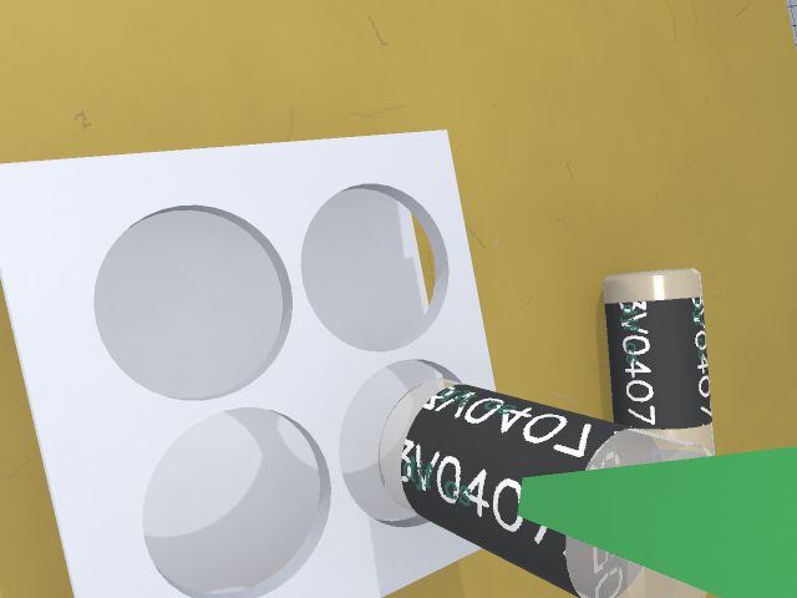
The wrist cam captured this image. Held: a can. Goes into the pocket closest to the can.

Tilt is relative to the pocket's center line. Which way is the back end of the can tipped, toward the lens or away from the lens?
Away from the lens
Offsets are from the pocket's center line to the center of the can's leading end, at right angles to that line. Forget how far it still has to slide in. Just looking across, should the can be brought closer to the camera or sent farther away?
closer
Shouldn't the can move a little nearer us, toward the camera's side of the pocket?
Yes
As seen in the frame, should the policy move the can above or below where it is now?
Below
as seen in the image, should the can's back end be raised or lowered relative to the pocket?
it should be raised.
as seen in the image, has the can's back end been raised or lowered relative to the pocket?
it's been lowered.
